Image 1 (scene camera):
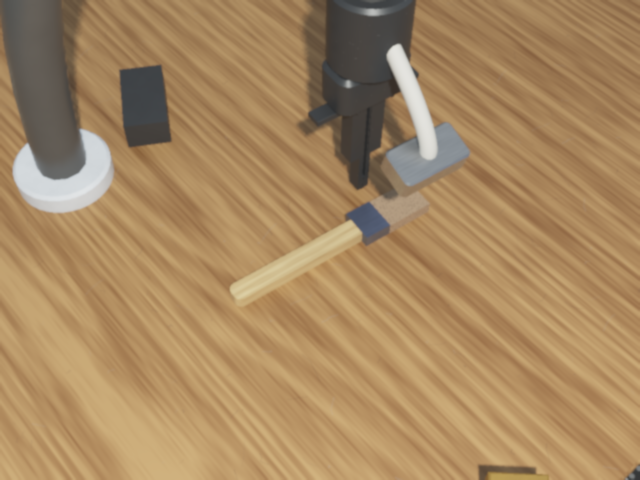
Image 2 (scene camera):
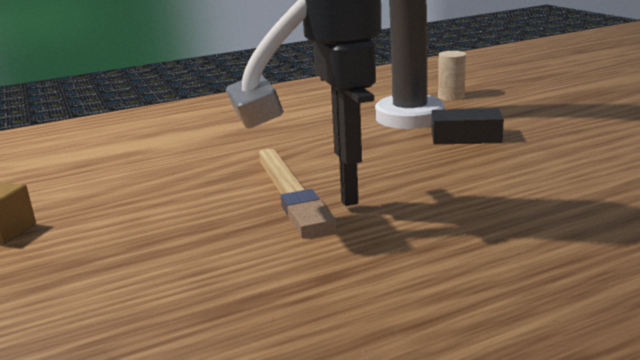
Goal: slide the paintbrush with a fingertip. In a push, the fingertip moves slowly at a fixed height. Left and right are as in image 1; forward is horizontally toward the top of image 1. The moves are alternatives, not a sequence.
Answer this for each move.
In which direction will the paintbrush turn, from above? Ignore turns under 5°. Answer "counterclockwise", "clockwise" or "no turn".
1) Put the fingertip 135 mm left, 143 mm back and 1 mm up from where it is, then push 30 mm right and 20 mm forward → no turn
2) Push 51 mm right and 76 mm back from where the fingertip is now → clockwise
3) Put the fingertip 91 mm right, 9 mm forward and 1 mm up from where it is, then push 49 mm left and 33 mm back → no turn
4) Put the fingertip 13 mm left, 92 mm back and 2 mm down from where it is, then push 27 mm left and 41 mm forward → clockwise
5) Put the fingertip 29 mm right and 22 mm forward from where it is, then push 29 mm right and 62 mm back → clockwise
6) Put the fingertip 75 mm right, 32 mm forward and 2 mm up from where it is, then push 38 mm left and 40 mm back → no turn
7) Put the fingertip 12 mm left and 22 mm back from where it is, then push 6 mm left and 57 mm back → no turn
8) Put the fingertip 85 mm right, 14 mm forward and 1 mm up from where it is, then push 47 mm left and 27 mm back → no turn
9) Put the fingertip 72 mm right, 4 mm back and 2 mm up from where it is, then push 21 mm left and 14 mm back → no turn
